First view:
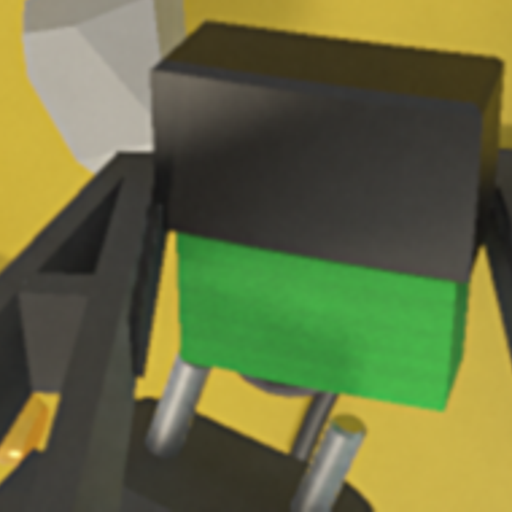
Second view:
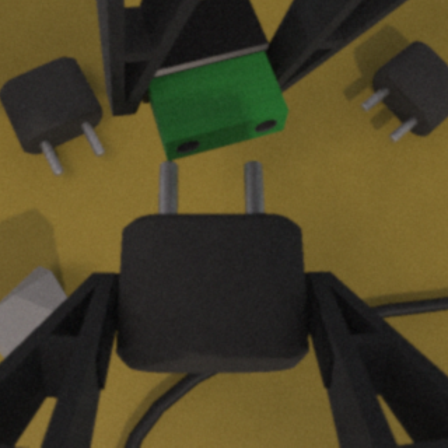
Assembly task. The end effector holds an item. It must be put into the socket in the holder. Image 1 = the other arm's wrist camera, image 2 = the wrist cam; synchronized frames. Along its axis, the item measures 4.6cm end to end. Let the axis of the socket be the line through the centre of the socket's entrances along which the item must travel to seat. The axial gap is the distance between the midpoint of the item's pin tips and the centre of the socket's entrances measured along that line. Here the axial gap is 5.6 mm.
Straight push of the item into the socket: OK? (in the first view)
No. Swing the item's rear end 17° right, pivoting on its tip. Shift the item 5.4 mm right and 1.8 mm toward the camera. Then guide it straight in.
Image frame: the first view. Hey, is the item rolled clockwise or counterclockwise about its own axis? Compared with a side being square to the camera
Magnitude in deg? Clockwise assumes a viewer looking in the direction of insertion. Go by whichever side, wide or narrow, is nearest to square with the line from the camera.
counterclockwise, 5°
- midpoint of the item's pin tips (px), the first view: [273, 389]
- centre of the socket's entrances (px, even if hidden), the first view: [322, 361]
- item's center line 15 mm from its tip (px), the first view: [236, 476]
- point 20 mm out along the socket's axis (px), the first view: [318, 490]
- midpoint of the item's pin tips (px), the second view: [211, 164]
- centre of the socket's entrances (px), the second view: [227, 136]
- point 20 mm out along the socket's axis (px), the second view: [255, 214]
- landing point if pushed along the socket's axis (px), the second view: [203, 143]
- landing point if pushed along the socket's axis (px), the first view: [273, 350]
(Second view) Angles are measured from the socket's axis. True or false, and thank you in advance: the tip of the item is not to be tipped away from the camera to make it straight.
True
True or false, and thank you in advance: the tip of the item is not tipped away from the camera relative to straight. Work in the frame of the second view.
False
